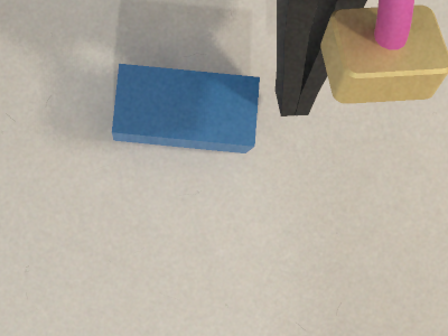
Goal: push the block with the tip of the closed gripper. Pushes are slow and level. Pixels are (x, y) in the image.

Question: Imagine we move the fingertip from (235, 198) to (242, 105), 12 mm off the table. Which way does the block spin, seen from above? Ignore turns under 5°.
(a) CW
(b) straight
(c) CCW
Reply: c
